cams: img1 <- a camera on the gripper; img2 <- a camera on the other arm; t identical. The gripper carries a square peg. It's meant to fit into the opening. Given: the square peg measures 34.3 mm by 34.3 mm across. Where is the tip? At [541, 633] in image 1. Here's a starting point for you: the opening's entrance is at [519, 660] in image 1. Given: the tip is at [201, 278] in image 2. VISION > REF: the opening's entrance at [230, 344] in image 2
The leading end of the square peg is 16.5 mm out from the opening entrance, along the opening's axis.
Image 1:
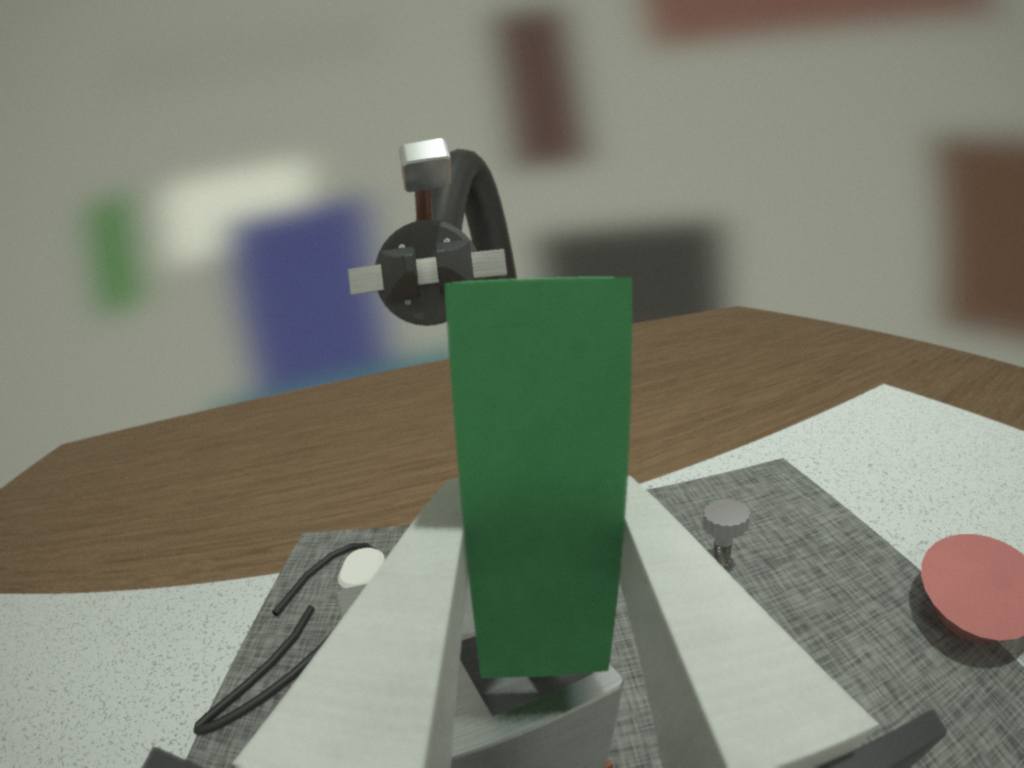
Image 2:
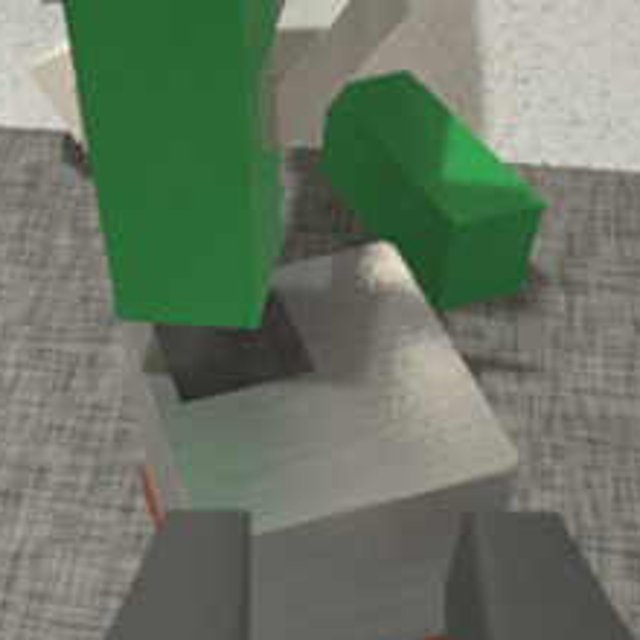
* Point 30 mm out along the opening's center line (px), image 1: [515, 594]
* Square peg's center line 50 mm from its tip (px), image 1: [540, 488]
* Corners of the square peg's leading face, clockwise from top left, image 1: [486, 599], [590, 594], [608, 671], [480, 677]
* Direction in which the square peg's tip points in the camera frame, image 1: [0.04, 0.97, 0.22]
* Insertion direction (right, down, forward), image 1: [0.04, 0.97, 0.24]
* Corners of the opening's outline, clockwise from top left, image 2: [150, 319], [276, 288], [316, 371], [180, 404]
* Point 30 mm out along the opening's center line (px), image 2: [223, 240]
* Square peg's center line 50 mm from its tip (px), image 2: [181, 77]
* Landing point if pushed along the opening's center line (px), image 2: [206, 333]
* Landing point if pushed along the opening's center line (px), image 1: [542, 667]

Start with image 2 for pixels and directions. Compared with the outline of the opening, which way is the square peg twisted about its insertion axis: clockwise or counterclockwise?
It's twisted clockwise.

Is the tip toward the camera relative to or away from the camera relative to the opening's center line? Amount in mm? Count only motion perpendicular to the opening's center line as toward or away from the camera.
Away, 5.4 mm

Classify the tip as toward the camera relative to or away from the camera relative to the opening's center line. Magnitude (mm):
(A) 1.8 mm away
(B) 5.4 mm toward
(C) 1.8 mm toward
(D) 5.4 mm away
D

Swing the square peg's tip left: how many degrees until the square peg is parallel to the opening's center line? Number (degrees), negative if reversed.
0.4

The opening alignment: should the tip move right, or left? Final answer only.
Right

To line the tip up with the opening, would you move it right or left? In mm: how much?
Right, 6.0 mm

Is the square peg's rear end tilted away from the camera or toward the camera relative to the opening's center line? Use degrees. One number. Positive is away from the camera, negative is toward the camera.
-0.8
